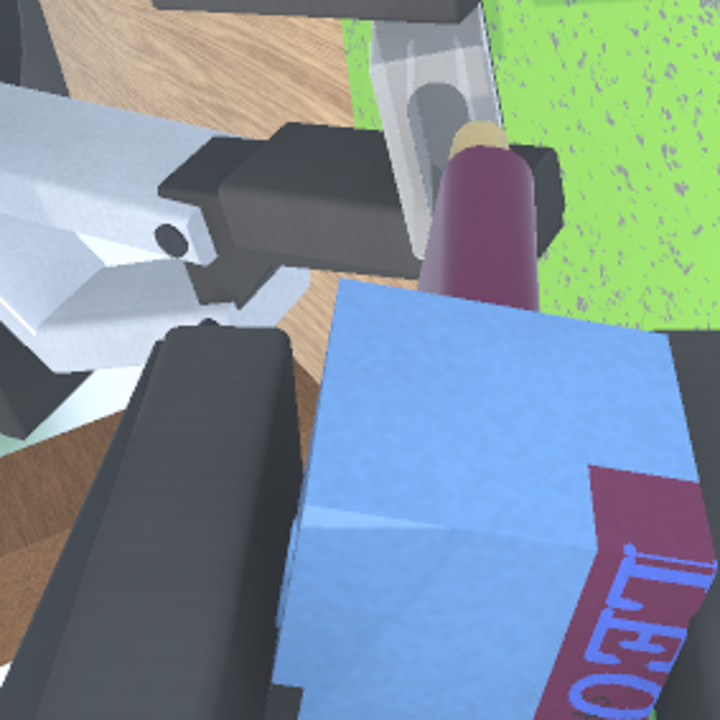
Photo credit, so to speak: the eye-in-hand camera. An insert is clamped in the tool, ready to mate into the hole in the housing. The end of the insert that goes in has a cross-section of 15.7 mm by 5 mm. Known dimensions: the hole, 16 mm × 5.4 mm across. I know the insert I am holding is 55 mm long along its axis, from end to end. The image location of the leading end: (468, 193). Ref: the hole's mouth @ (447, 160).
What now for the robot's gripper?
Tilt the insert's tail end 2 deg right, pivoting on its leading end. Roll it 22 deg counterclockwise, as seen from its tail end. Move the insert 2 mm left and 2 mm closer to the camera. Then push it straight in.
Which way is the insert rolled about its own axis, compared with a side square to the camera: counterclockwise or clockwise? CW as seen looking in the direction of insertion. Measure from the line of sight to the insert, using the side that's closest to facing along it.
Clockwise
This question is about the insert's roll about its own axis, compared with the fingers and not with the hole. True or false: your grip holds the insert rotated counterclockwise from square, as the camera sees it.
False
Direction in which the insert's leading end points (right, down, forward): [0.01, -0.58, 0.81]
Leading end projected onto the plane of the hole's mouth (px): (467, 178)
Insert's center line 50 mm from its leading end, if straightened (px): (503, 633)
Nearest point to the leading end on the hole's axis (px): (448, 175)
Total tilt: 3 deg
